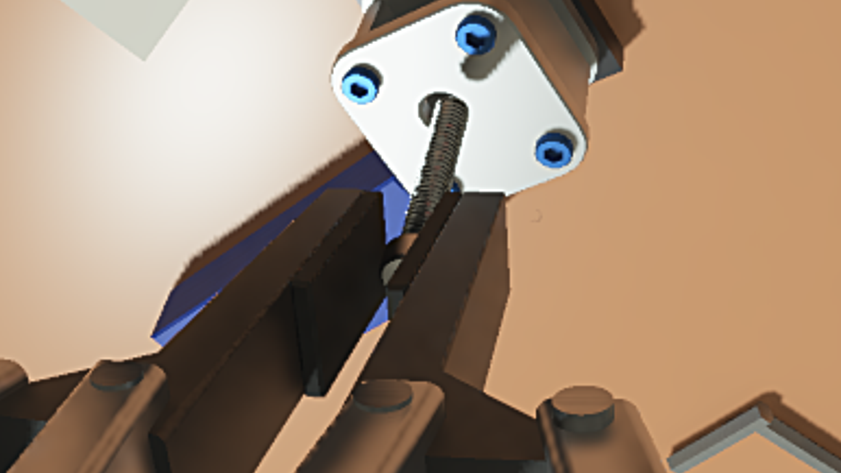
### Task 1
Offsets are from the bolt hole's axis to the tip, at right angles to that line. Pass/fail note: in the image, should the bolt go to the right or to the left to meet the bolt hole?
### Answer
To the left
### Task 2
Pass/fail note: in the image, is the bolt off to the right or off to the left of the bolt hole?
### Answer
Off to the right
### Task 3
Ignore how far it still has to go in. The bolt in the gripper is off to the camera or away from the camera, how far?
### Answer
To the camera, 5.0 mm.
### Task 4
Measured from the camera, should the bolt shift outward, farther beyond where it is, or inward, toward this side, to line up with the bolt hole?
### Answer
Outward
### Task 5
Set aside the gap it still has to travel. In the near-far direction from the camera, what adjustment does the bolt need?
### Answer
Move it farther from the camera.
